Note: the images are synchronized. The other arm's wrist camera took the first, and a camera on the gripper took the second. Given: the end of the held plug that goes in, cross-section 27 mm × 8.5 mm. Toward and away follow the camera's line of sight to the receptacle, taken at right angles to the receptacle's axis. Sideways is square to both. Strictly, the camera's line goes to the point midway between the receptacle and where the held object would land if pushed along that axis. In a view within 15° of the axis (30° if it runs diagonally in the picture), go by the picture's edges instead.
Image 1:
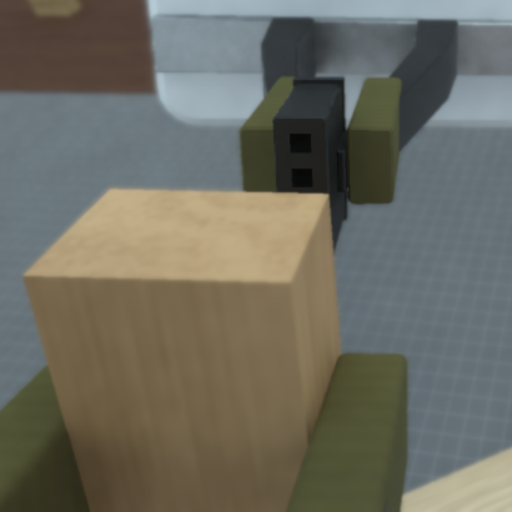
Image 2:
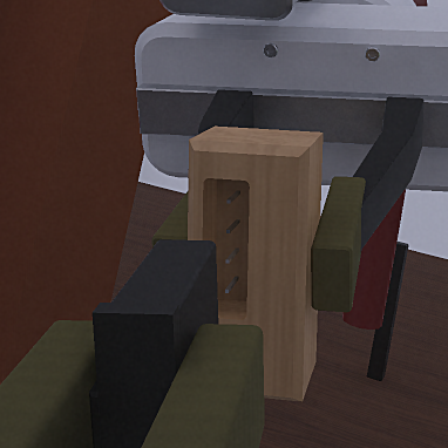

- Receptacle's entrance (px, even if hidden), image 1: (276, 330)
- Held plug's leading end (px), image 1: (302, 194)
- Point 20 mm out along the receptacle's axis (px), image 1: (317, 232)
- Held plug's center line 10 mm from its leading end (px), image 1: (313, 169)
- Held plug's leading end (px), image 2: (190, 325)
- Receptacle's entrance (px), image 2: (225, 249)
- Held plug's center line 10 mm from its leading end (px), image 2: (166, 371)
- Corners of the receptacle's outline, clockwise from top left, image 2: (203, 177), (249, 180), (246, 320), (201, 316)
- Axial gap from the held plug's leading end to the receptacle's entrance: 29.4 mm
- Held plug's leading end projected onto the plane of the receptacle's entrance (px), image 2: (249, 249)
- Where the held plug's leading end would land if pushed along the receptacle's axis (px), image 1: (237, 326)
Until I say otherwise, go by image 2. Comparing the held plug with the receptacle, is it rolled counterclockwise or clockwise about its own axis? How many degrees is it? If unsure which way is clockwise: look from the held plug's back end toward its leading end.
1 deg counterclockwise
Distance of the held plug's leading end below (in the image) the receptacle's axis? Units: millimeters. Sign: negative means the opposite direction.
-0.2
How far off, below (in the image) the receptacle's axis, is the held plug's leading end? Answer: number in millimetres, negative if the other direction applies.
-0.2
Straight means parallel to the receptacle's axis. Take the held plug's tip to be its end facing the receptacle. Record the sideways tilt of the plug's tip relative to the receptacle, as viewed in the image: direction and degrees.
Left, 5°
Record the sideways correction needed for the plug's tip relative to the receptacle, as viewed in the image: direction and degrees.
Right, 5°
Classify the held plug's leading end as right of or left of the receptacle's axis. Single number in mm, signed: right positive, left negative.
4.8
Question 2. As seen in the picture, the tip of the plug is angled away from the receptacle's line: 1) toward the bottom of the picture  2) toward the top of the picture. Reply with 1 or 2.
2
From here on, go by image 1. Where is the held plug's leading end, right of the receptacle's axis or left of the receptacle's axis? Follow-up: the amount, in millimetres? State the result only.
4.5 mm left
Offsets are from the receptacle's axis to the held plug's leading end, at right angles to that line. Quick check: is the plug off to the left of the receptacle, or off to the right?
It's off to the left.
